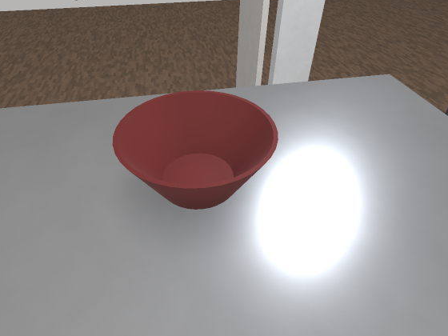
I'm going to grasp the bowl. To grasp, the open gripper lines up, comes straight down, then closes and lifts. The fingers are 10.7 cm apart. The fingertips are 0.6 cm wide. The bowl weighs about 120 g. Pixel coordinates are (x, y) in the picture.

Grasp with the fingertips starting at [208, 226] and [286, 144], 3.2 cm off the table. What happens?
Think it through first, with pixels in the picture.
Way in: clear.
The fingers overlap it by 2.2 cm from their tips.
They meet a corner or a slope.
That's too steep for friction to hold.
Answer: It slips out as the fingers close.
